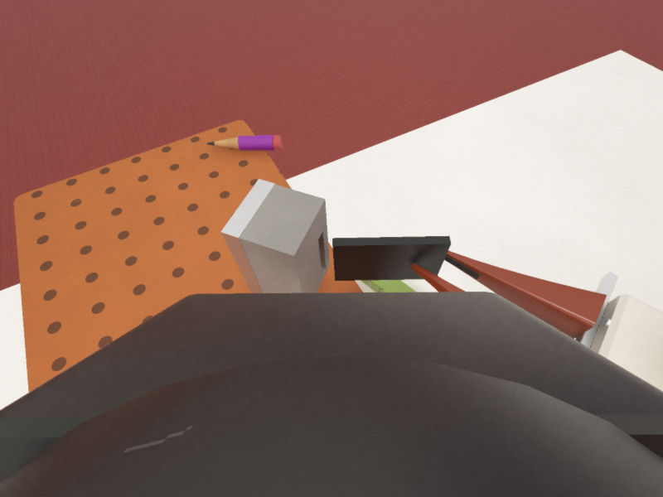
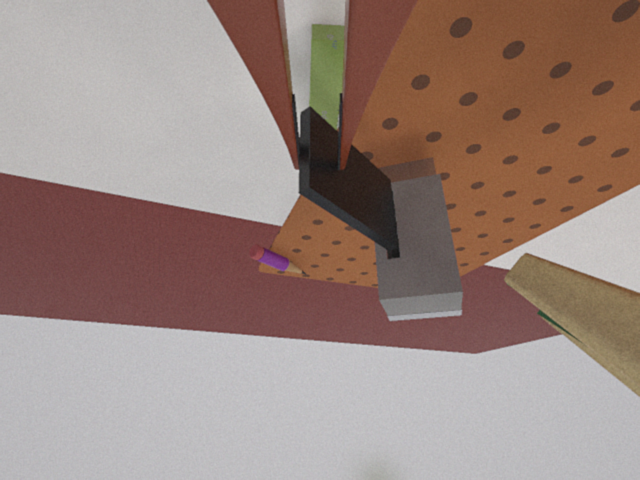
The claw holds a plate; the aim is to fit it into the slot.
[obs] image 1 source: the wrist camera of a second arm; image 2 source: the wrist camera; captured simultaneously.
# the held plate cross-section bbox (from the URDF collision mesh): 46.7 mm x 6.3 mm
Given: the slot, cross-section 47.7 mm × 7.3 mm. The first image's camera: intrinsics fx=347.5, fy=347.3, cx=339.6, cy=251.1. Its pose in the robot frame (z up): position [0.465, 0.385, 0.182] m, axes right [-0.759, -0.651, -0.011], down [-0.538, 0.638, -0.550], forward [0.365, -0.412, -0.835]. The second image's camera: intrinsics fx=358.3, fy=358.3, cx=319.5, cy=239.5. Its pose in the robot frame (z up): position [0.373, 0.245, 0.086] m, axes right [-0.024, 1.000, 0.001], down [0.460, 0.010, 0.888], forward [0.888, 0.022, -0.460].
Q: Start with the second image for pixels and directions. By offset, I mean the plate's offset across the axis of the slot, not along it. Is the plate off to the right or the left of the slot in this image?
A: The right
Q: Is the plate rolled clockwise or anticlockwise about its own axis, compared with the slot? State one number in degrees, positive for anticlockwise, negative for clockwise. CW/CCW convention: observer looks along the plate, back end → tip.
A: 0.0
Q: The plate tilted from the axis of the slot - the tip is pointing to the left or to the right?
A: right
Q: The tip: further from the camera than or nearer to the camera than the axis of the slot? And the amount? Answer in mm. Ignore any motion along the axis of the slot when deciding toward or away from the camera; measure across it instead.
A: further, 0.7 mm
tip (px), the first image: (333, 261)
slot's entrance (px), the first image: (322, 255)
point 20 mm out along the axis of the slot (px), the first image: (349, 263)
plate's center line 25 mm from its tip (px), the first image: (369, 260)
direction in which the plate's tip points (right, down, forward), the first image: [-1.00, 0.02, 0.01]
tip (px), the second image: (389, 214)
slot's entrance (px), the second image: (390, 222)
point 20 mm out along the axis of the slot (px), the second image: (385, 206)
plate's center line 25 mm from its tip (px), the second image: (366, 196)
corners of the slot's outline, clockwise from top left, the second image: (381, 191), (392, 189), (400, 257), (387, 258)
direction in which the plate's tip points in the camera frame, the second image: [0.64, 0.35, 0.69]
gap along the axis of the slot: 8.9 mm
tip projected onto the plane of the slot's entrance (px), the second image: (392, 221)
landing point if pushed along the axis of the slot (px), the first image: (322, 257)
